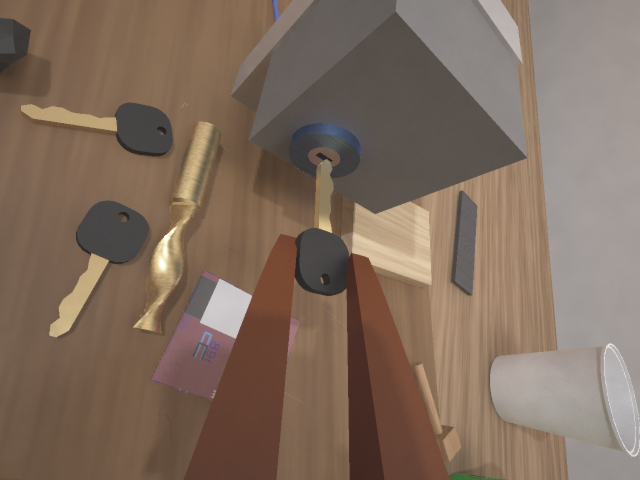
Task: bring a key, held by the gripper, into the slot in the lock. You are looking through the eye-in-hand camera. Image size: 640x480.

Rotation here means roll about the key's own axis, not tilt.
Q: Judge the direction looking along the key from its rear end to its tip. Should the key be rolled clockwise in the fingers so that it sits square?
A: no

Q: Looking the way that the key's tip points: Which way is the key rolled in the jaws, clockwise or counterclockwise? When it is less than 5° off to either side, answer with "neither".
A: clockwise

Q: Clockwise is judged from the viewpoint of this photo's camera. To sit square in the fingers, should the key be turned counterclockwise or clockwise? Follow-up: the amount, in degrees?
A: counterclockwise, 24.2°

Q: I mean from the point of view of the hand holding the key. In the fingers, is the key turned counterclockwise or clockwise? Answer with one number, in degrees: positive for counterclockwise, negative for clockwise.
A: -24.2
